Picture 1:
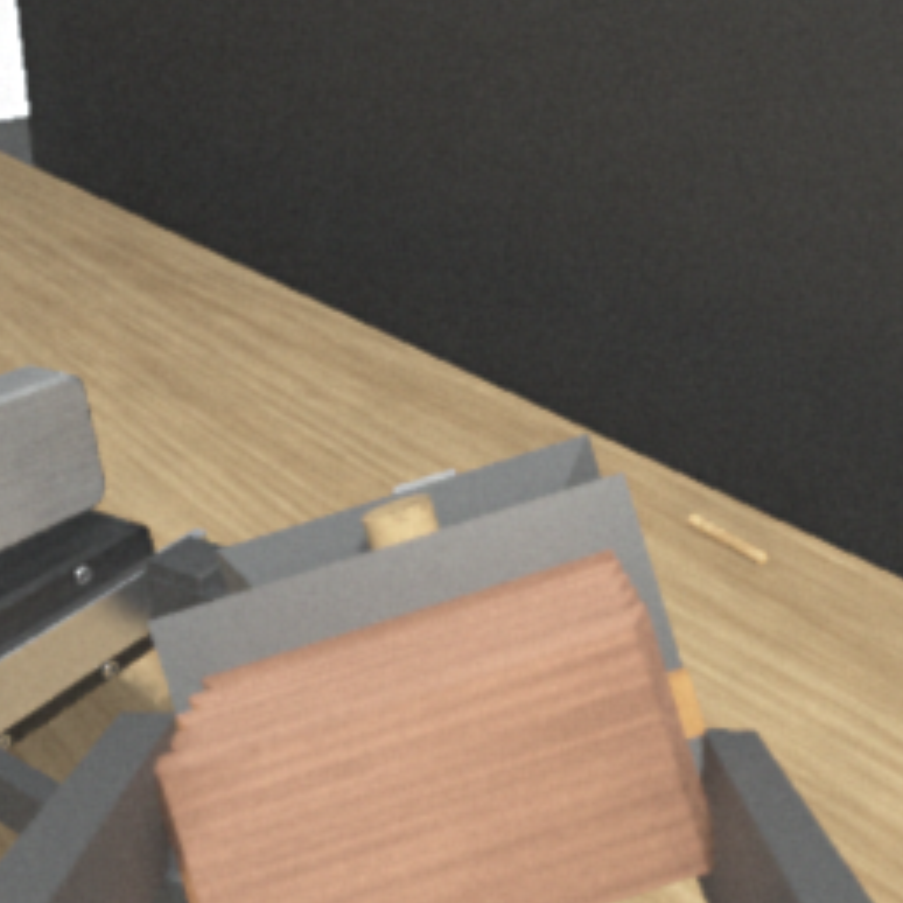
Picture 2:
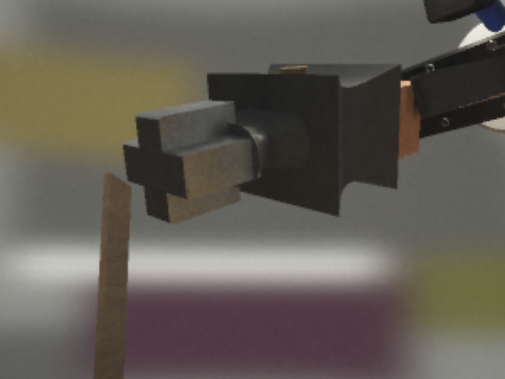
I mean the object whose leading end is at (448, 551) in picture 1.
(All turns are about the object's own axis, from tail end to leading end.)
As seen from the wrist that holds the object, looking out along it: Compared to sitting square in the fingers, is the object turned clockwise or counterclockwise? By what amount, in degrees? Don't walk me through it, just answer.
20 deg counterclockwise
